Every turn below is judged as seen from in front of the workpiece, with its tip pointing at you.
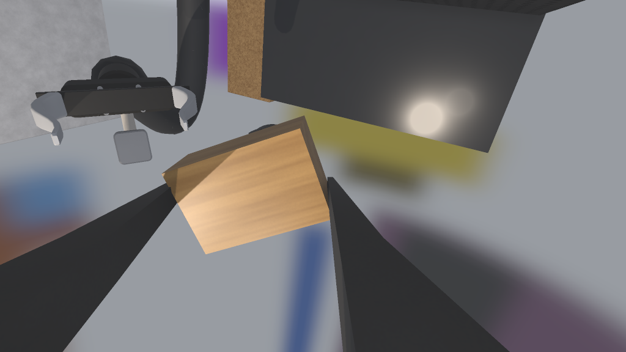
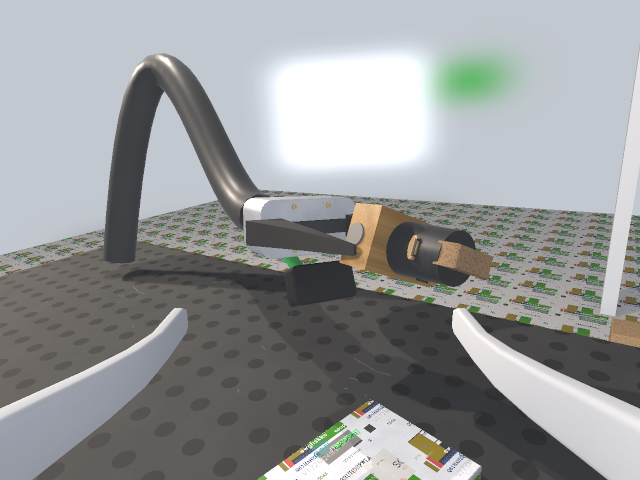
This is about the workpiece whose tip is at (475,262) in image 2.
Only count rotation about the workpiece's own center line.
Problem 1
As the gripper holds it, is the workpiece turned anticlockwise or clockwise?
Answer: Clockwise
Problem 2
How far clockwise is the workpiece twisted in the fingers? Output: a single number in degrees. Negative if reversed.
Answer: +19
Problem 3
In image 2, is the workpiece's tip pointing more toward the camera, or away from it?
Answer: Toward
